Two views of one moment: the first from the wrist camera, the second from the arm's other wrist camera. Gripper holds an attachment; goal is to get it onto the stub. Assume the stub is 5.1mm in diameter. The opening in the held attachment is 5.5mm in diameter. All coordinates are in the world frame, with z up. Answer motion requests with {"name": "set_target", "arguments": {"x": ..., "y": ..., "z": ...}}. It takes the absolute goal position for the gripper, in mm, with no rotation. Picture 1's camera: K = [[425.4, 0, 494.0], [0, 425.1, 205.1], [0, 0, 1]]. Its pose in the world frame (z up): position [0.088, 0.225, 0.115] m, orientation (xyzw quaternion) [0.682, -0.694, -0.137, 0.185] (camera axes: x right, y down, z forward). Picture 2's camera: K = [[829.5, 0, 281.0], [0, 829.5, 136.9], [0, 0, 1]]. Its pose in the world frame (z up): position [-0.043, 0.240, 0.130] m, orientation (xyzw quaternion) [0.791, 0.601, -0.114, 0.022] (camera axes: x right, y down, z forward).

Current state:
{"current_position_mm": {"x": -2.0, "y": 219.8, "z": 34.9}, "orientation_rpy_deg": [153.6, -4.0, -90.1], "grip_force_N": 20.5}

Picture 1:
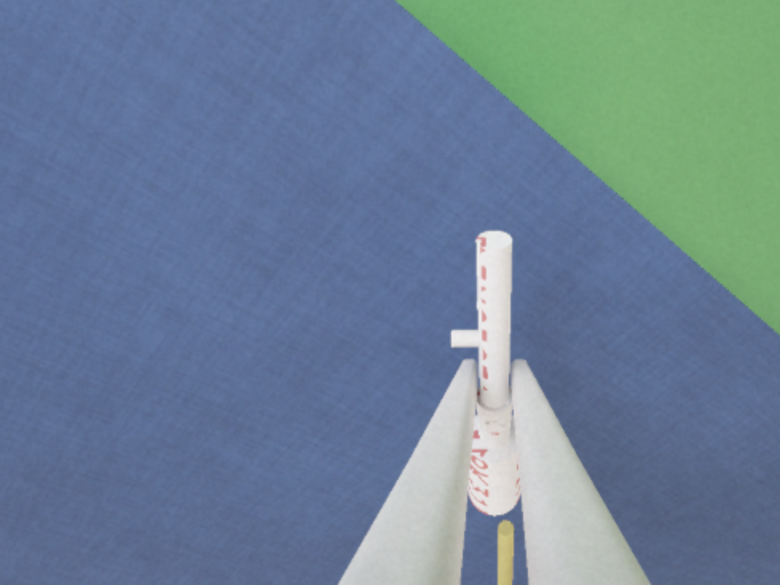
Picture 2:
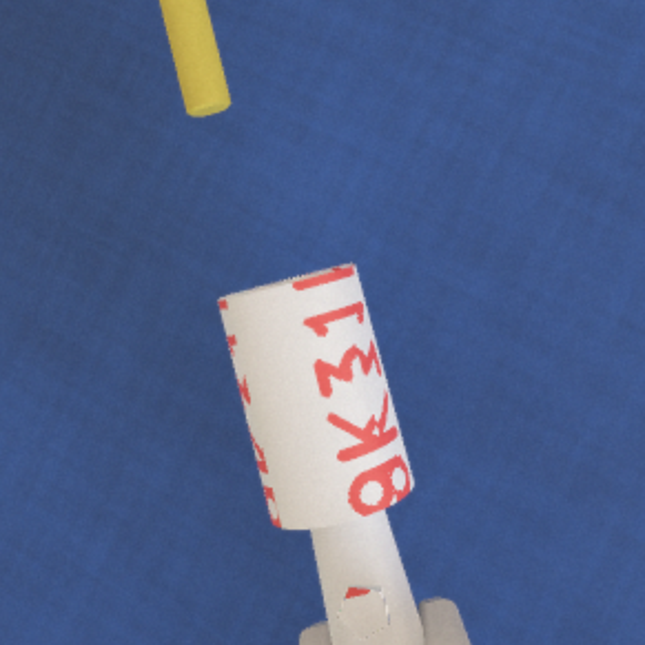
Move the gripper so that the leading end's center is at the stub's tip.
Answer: {"name": "set_target", "arguments": {"x": -22.3, "y": 216.3, "z": 35.8}}
